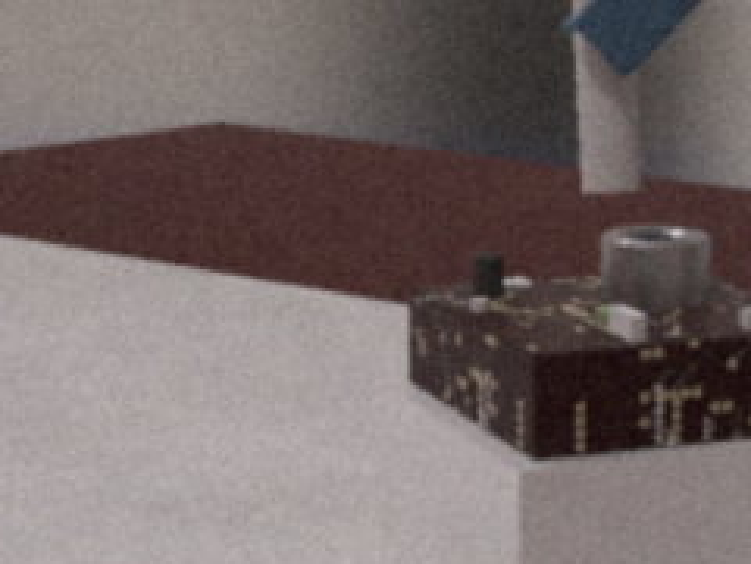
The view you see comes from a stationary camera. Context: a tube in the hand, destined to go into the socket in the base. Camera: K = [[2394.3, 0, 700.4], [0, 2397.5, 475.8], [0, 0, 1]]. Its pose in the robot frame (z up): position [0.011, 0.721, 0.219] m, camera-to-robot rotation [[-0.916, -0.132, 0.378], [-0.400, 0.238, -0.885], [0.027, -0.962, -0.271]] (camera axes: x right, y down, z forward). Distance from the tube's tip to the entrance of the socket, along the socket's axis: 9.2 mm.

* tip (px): (612,191)
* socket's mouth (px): (656,234)
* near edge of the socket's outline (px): (656,240)
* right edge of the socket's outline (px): (688,235)
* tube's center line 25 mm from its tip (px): (606,69)
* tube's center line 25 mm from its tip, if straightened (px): (614,69)
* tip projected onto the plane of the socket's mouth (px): (611,235)

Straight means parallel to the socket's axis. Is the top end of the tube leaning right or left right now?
Left

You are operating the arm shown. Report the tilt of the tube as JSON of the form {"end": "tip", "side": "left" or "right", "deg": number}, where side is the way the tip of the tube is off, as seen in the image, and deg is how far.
{"end": "tip", "side": "right", "deg": 4}

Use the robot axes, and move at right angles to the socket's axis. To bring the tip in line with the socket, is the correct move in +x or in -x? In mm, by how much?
-x, 7.8 mm

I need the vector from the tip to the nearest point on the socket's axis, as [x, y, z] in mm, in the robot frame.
[-7.8, -5.4, 0.0]

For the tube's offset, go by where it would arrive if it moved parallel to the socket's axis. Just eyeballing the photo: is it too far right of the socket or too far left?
It's too far left.

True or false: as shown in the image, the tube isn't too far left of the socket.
False

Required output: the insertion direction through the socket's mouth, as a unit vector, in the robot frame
[0.00, 0.00, -1.00]

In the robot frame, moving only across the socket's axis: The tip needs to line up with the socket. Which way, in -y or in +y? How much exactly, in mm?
-y, 5.4 mm

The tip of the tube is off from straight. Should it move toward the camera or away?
away

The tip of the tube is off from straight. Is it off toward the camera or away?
toward

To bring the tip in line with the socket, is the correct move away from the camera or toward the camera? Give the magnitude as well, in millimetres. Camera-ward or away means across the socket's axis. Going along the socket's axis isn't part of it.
Unclear from this view: probably between 9.0 mm toward and 7.0 mm away. A closer look or another angle would help.
